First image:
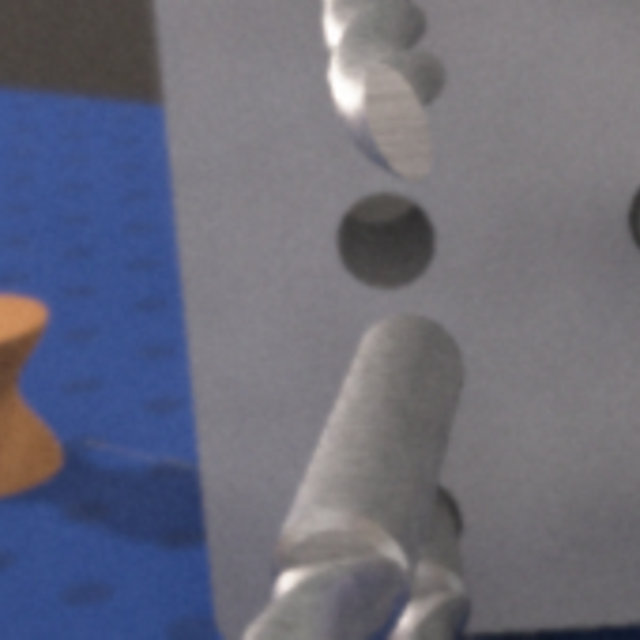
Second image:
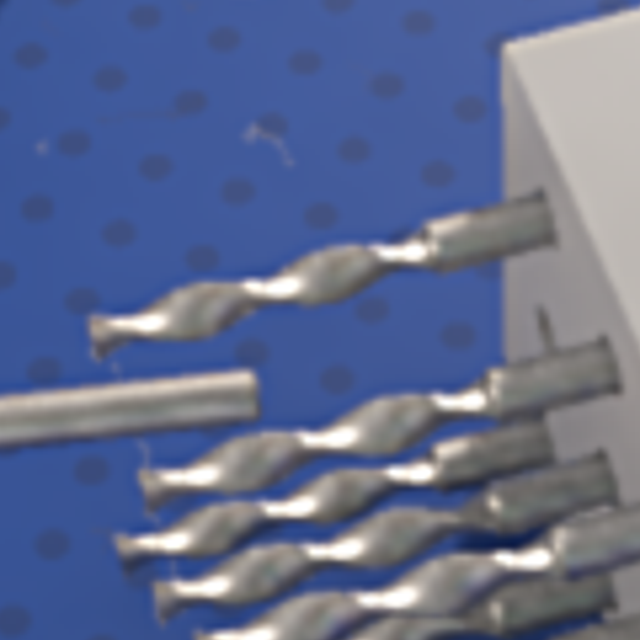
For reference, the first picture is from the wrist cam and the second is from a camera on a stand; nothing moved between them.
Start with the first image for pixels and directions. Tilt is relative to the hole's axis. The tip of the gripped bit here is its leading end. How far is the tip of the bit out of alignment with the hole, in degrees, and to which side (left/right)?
9 degrees, right
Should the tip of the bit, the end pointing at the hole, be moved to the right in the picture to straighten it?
No
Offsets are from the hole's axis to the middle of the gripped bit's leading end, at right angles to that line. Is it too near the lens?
Yes
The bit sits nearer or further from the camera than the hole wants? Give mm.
Nearer, 3.8 mm.
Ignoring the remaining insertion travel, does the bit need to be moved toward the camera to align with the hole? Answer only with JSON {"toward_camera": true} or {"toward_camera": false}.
{"toward_camera": false}
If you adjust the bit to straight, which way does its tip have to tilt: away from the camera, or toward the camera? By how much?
Toward the camera, 4 degrees
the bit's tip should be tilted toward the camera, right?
yes
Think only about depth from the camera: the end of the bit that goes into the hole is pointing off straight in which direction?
Away from the camera
